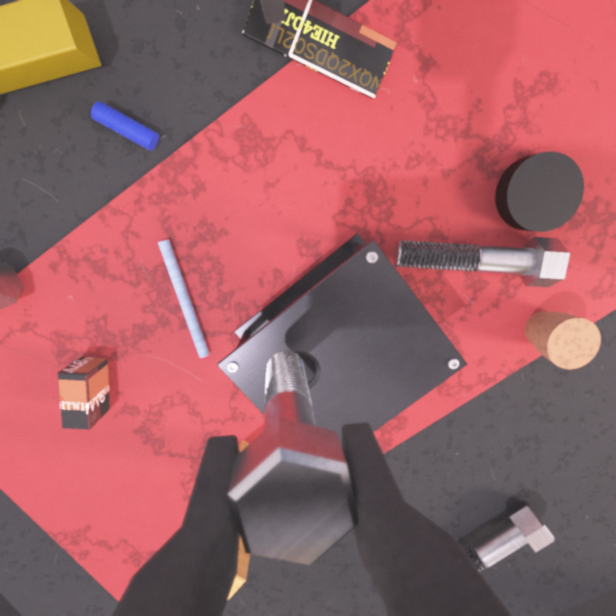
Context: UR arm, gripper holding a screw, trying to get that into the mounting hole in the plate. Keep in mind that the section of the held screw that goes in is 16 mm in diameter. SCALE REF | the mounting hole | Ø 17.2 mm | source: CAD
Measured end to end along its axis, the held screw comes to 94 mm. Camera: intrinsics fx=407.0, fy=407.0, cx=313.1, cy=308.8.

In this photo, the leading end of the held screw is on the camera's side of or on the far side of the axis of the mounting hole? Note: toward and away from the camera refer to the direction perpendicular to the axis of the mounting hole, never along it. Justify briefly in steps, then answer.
Tip at x=285, y=367, mounting hole at x=299, y=371
Gap along the axis ≈ 20.5 mm
Pushed straight in, it lands at x=287, y=351
Its miss has a component of 19.7 px towards the camera
Scale that way ≈ 1.95 px/mm
Offset = 19.7 / 1.95 = 10.1 mm
Answer: Camera's side
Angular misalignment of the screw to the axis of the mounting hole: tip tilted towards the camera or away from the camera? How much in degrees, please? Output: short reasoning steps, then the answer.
Tip at x=285, y=367
50 mm back along its center line: x=289, y=418
If it were straight, that would be at x=279, y=427
The difference has a component of 8.8 px towards the camera
At about 2.91 px/mm, that's 8.8 / 2.91 = 3.0 mm
Its tail end leans asin(3.0 / 50) = 3° that way, so its tip points away from the camera
Answer: Away, 3 degrees
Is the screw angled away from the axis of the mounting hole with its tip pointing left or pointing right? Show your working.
Tip at x=285, y=367
50 mm back along its center line: x=289, y=418
If it were straight, that would be at x=279, y=427
The difference has a component of 9.4 px right
At about 3.22 px/mm, that's 9.4 / 3.22 = 2.9 mm
Its tail end leans asin(2.9 / 50) = 3° that way, so its tip points left
Answer: Left
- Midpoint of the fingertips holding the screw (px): x=291, y=455
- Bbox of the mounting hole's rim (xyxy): [281, 354, 316, 387]
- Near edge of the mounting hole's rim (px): x=300, y=354
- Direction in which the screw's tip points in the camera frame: [-0.09, -0.18, 0.98]
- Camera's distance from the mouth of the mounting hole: 20.0 cm
